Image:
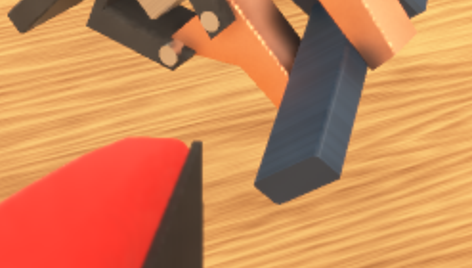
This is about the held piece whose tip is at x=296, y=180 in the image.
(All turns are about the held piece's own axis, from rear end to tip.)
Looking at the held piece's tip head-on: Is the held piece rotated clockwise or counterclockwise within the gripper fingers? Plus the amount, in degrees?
clockwise, 6.5°
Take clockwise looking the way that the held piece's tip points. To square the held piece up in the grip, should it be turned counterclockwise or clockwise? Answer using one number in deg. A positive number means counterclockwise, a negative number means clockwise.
-6.5
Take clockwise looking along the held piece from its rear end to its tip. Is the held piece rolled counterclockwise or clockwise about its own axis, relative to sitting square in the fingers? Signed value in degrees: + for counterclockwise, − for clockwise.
6.5
